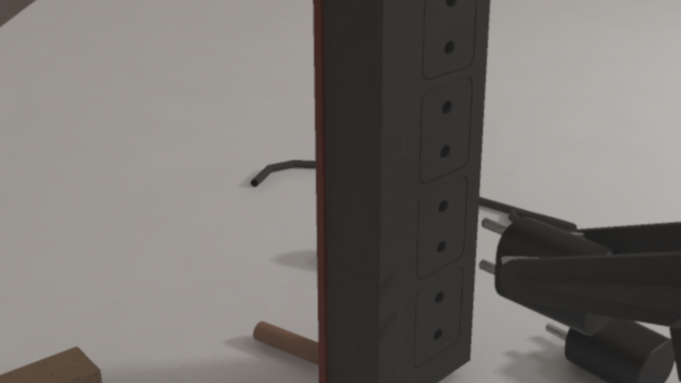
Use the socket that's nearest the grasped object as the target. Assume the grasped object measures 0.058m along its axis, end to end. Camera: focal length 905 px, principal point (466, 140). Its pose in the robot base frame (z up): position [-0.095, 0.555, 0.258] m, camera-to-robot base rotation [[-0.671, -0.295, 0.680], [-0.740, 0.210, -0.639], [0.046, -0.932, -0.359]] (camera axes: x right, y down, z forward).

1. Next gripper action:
It's lined up and straight, so slide it straight in.
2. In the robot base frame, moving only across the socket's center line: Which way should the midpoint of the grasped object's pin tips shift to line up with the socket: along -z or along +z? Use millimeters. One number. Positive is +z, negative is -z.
-0.4
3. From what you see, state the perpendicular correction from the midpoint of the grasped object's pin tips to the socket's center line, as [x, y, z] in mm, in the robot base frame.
[0.0, 0.0, -0.4]
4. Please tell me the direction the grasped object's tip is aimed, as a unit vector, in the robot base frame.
[0.99, 0.15, 0.00]
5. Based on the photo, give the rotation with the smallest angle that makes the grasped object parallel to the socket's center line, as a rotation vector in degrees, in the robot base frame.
[0, 0, 0]
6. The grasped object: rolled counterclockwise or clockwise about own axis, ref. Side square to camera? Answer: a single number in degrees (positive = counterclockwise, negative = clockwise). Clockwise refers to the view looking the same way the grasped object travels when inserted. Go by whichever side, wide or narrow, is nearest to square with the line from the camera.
33
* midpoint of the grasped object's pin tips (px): (482, 243)
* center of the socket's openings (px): (442, 227)
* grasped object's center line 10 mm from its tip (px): (502, 251)
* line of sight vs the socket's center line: 55°
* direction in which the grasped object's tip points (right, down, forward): [-0.77, -0.26, 0.58]
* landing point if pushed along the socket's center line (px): (442, 226)
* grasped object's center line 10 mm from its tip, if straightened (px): (502, 251)
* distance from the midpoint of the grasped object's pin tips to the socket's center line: 0.4 mm
